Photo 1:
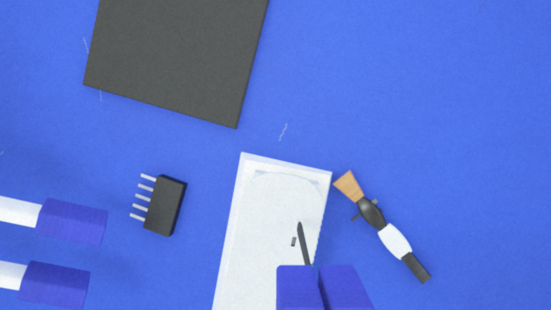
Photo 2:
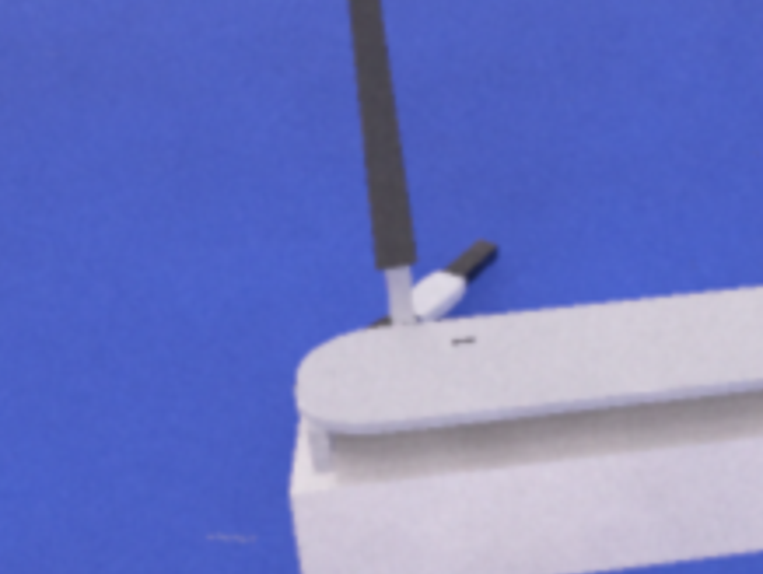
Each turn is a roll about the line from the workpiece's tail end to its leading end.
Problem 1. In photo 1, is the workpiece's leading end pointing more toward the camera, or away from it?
Away
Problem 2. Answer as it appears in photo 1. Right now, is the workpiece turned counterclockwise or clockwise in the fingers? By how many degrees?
Counterclockwise, 3.3 deg
